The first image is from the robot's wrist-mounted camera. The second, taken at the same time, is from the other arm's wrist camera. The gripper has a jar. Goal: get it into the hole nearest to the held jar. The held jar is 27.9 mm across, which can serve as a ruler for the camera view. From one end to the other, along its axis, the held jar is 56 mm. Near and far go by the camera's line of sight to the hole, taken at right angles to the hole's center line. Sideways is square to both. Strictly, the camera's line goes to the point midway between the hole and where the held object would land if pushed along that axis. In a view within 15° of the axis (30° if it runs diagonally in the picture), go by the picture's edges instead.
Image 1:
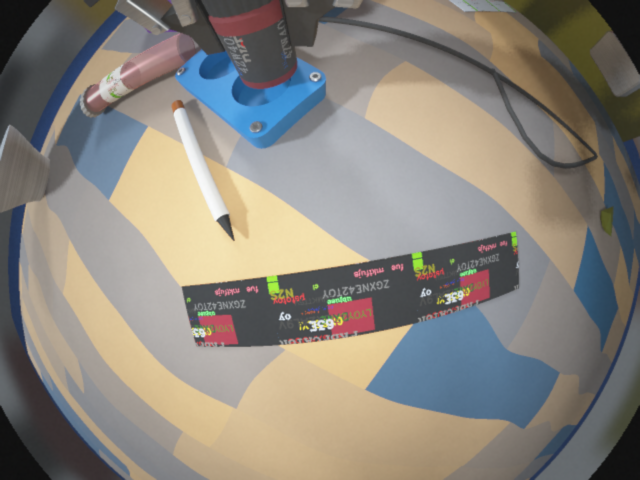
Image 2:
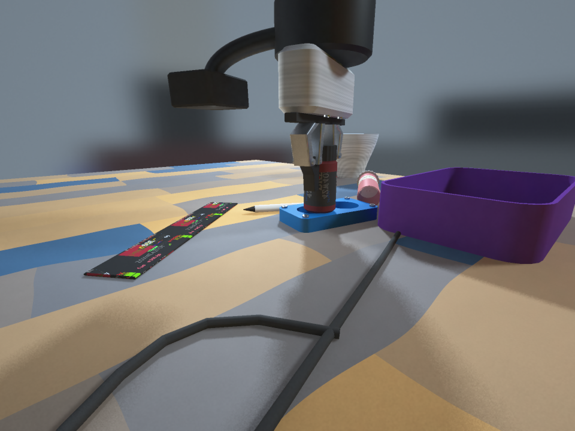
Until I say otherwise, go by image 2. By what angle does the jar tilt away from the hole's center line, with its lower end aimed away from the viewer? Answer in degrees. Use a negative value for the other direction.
0

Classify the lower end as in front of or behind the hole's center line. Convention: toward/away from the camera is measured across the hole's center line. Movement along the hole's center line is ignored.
In front

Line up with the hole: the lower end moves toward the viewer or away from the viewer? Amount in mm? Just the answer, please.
Away, 5 mm

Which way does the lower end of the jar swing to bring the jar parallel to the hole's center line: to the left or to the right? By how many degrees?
0°
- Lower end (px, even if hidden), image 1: (269, 70)
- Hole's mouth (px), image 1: (260, 82)
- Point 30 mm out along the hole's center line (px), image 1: (241, 37)
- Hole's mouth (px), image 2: (313, 209)
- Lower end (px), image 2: (319, 209)
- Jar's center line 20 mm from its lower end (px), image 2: (320, 187)
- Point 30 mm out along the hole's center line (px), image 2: (313, 176)
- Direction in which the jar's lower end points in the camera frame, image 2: [0.00, 0.96, 0.27]
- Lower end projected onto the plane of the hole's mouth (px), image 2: (319, 211)
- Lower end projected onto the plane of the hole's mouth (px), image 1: (270, 72)

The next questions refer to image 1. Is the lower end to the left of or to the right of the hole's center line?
Right

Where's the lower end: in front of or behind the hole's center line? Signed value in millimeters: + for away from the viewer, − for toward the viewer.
5

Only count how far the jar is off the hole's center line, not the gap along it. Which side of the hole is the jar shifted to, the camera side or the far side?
The far side, 5 mm.
